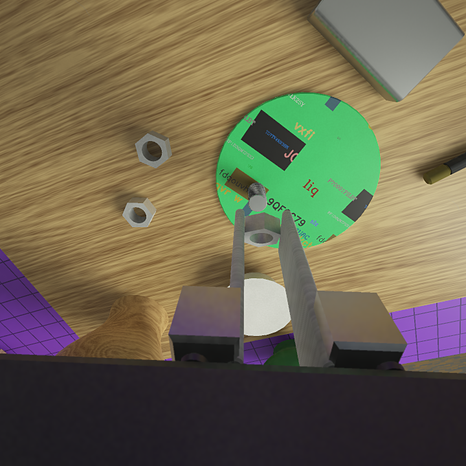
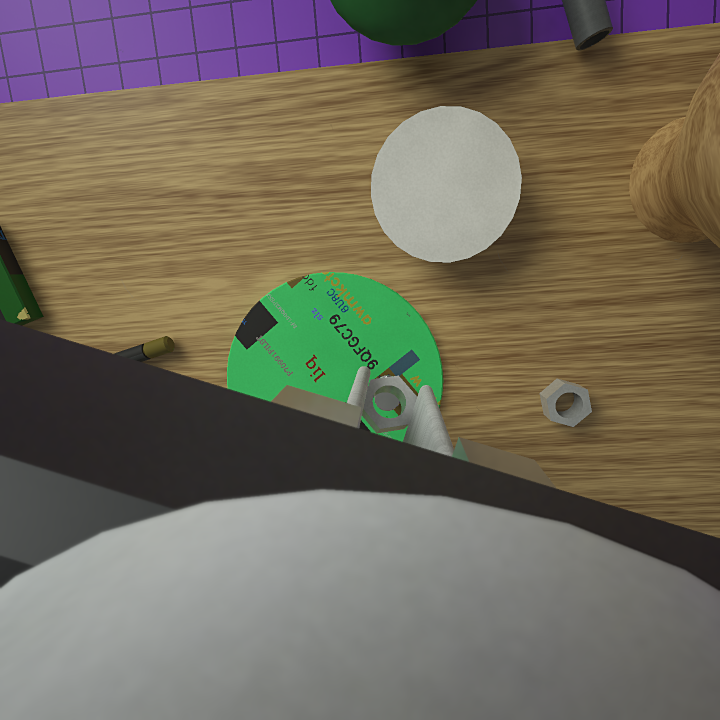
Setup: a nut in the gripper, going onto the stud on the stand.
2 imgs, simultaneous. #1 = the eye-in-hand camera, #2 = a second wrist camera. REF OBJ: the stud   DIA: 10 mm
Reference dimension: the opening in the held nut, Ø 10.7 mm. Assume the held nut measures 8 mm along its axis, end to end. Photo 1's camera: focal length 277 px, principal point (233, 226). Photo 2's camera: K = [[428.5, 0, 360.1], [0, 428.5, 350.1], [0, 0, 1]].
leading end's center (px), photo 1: (261, 222)
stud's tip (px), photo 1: (257, 203)
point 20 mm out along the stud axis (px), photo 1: (259, 221)
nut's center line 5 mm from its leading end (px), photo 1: (261, 231)
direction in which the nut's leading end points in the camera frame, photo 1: [0.04, -0.87, 0.49]
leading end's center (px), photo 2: (385, 407)
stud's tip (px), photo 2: (387, 399)
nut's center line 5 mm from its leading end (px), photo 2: (387, 404)
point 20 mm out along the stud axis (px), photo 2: (386, 416)
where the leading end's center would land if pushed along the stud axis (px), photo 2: (386, 393)
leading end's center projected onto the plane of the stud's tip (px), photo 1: (259, 206)
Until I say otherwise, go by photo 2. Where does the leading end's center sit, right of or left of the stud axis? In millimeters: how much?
0.4 mm left
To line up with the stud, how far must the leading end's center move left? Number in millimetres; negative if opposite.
-0.4
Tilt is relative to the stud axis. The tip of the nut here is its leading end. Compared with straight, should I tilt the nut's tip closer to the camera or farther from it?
Closer to the camera.
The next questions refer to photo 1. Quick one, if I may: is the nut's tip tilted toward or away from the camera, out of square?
Toward
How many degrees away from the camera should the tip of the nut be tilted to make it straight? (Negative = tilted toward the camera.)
32°
